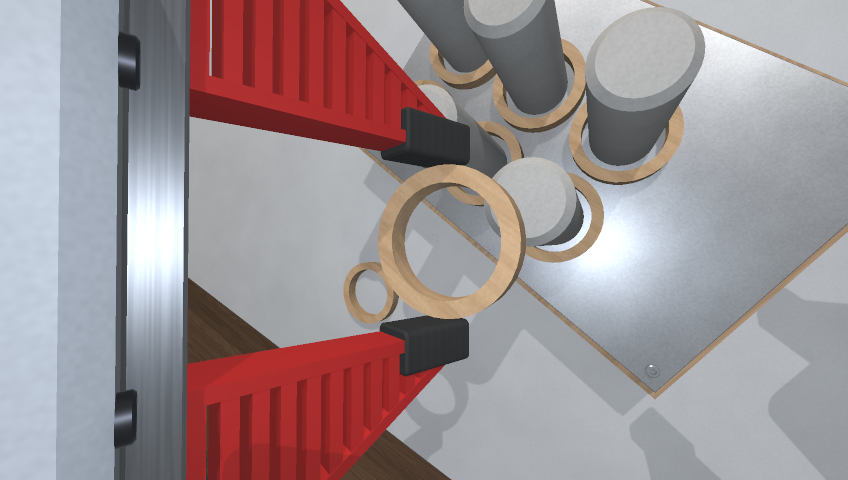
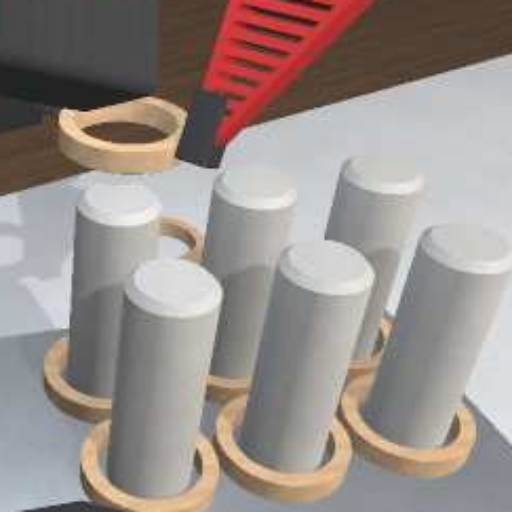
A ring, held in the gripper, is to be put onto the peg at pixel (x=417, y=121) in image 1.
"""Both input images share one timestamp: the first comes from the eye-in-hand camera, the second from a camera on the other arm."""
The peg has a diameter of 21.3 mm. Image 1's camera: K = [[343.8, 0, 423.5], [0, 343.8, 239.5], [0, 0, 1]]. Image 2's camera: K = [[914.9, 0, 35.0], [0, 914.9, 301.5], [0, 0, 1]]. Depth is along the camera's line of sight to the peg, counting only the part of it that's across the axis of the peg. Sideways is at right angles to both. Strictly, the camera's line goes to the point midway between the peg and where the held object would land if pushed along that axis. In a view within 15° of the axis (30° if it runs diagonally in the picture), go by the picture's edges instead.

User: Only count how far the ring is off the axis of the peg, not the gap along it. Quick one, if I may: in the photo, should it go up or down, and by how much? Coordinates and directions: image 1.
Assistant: Up, 24.7 mm
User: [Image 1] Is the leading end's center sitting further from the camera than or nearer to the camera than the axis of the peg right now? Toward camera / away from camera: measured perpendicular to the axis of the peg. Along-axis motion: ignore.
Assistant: nearer
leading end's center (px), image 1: [452, 241]
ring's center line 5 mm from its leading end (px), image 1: [444, 241]
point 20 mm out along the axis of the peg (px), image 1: [375, 92]
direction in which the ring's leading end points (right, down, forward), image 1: [0.45, 0.01, 0.90]
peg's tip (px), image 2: [256, 181]
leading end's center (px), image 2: [124, 143]
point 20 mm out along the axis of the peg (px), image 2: [270, 108]
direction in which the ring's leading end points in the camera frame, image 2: [-0.02, 0.81, 0.59]
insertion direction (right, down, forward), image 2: [-0.02, 0.81, 0.59]
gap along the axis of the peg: 5.2 mm
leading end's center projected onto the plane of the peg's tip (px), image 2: [122, 161]
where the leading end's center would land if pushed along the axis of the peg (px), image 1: [460, 241]
